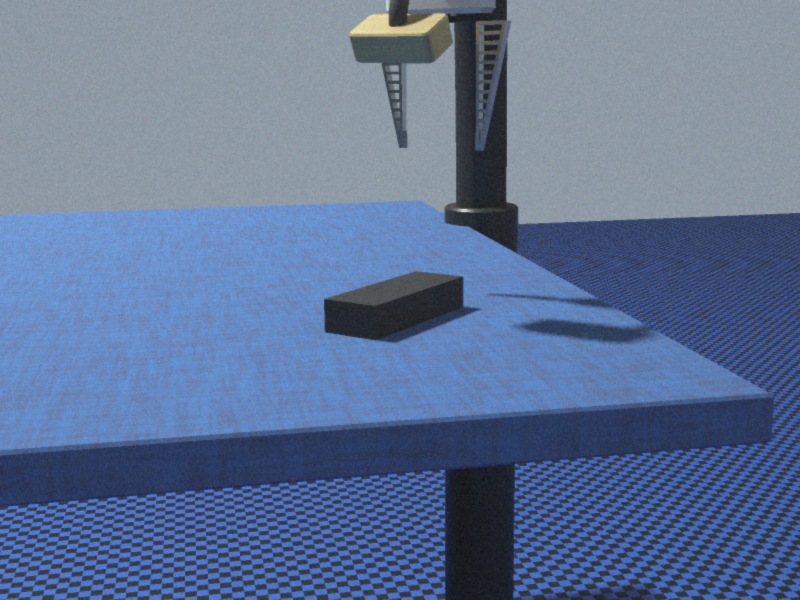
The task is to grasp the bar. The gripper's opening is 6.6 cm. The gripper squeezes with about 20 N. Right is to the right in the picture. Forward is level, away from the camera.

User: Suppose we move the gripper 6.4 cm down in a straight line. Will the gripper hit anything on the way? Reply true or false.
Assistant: false
